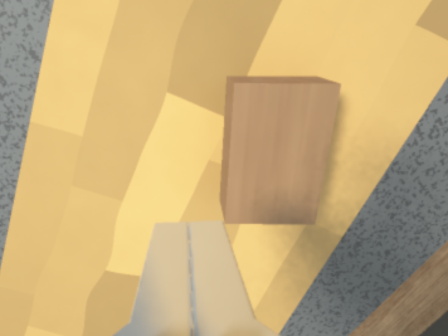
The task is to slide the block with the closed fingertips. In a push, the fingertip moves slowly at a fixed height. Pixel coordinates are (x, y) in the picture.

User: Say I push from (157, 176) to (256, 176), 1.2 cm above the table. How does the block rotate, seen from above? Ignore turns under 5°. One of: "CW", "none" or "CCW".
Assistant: CCW

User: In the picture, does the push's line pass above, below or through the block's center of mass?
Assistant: Below it

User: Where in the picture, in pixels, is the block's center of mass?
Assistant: (271, 150)

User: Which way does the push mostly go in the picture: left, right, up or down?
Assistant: right
